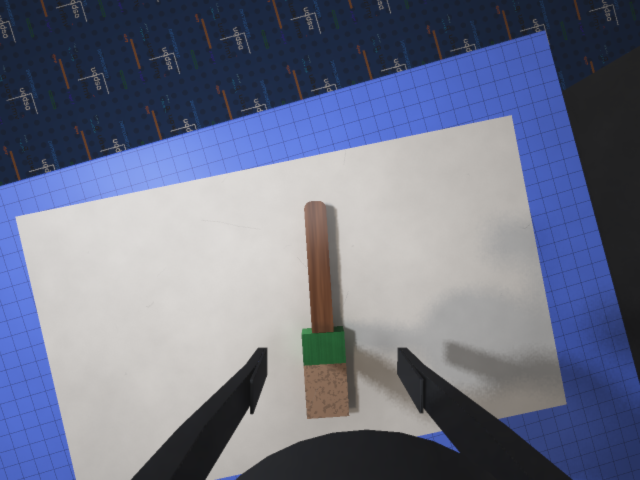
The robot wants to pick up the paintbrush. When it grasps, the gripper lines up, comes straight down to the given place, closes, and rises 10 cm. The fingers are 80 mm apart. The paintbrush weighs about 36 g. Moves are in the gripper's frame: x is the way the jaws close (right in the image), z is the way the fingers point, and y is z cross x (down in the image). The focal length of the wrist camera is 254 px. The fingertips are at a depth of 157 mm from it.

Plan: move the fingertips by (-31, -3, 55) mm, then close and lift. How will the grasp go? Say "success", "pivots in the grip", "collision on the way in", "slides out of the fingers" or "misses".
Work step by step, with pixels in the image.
Open fingertips: (242, 325) and (339, 325)
Their height above the table: 9 mm
Way in: a finger hits the paintbrush at (339, 331).
Answer: collision on the way in

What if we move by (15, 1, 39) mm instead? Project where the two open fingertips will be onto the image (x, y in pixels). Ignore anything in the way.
(296, 337) and (400, 337)

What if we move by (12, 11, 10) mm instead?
(289, 369) and (410, 369)
